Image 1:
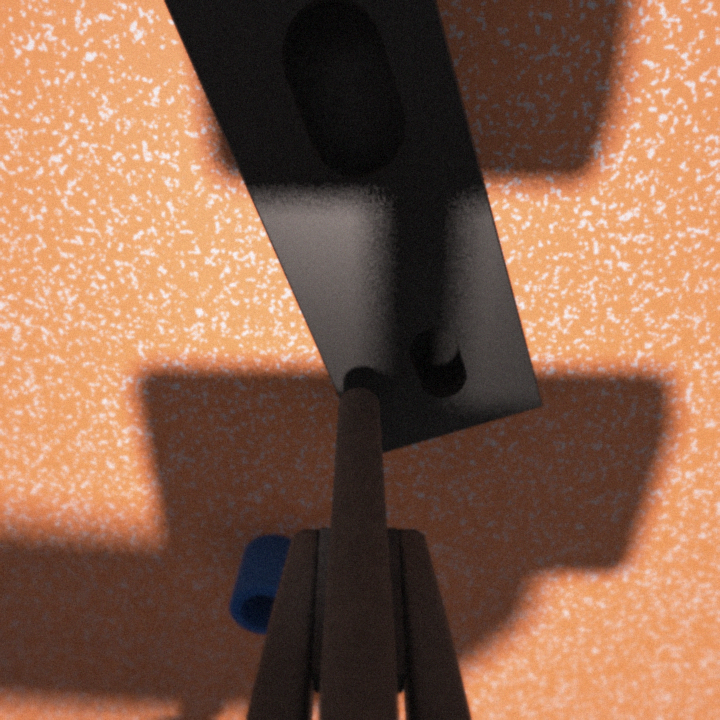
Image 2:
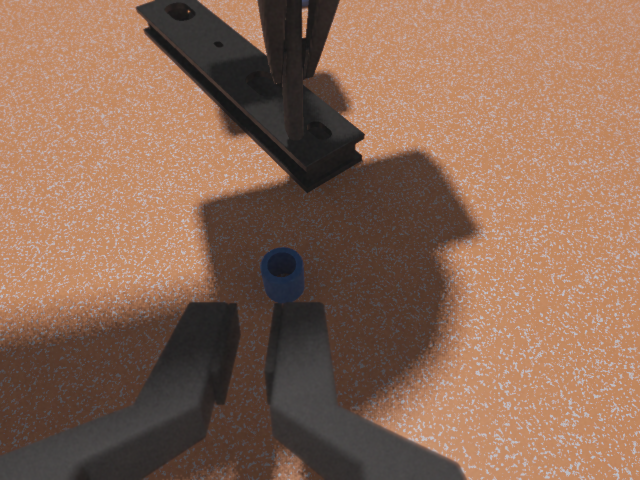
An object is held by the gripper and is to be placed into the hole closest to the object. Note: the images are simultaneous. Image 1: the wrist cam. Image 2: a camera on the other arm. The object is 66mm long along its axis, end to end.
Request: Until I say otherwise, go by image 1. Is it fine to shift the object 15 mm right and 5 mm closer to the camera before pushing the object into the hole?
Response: Not yet. Twist the object 20° counterclockwise, as seen from its tail end. Then make that move, and slide it straight in.
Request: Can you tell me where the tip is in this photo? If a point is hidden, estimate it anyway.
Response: (358, 417)
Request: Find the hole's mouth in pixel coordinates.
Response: (438, 364)
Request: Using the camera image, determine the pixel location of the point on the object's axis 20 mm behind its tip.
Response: (358, 492)
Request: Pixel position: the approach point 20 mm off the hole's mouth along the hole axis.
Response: (453, 423)
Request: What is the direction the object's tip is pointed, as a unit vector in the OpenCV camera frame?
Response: [0.00, -0.44, 0.90]
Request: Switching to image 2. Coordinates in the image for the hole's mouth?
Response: (319, 130)
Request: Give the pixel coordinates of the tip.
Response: (293, 132)
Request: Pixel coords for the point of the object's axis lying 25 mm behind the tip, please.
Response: (292, 84)
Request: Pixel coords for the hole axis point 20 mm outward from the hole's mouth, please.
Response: (319, 95)
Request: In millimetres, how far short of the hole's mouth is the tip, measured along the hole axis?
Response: 8 mm
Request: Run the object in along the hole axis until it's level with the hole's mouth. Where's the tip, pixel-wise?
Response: (294, 145)
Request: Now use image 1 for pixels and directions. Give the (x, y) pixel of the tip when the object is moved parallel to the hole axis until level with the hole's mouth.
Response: (359, 394)
